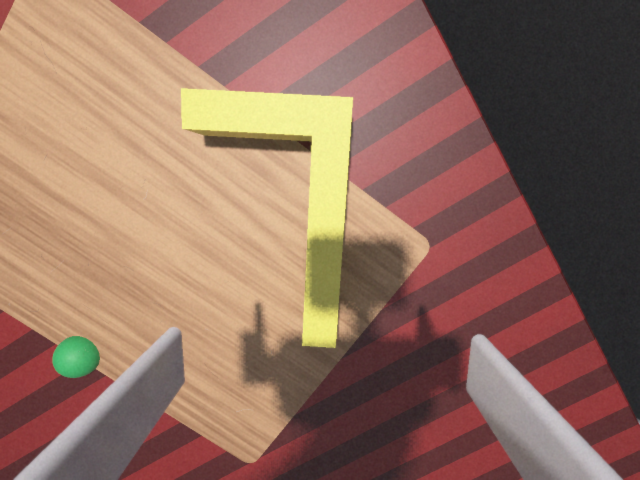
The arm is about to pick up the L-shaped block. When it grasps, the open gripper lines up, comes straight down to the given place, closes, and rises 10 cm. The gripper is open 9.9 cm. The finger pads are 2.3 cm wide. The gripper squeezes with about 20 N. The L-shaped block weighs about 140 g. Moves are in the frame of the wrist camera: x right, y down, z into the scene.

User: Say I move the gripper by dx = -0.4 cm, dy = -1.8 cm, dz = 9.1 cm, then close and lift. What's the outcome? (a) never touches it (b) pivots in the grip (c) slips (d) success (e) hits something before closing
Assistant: d

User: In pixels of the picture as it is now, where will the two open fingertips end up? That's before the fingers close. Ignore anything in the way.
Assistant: [238, 276] and [396, 280]
